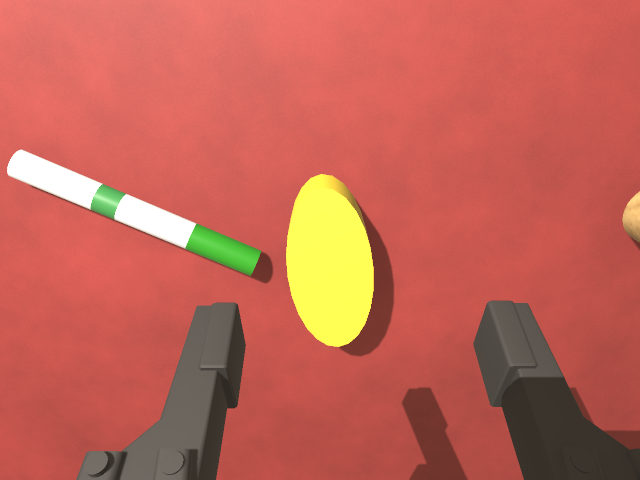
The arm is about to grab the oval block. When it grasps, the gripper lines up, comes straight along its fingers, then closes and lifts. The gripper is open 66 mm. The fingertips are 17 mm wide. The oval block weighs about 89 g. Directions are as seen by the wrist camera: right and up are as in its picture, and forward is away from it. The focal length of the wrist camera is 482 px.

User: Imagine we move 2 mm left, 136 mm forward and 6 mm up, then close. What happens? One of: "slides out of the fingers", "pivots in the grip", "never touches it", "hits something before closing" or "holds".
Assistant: holds

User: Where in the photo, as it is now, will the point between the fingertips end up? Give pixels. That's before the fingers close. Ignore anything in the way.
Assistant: [336, 271]

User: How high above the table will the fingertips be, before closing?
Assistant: 22 mm

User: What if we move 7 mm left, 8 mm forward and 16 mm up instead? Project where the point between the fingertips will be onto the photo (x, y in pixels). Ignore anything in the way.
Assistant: [334, 265]

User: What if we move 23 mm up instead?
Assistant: [360, 240]
